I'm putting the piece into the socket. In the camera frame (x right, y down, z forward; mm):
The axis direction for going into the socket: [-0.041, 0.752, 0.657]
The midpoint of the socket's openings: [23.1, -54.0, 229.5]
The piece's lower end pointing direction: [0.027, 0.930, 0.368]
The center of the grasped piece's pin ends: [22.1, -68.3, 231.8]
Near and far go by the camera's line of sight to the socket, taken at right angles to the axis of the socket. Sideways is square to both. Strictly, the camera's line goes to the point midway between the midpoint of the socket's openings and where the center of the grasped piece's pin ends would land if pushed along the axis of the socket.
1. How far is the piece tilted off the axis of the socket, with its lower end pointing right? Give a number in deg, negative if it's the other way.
6
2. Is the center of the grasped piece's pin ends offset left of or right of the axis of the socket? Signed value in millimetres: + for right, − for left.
-2.8
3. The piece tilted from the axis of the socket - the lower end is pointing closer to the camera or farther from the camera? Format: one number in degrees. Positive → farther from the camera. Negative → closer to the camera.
-19
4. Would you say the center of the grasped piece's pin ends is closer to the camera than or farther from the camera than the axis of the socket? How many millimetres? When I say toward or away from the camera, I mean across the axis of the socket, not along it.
Farther, 10.9 mm
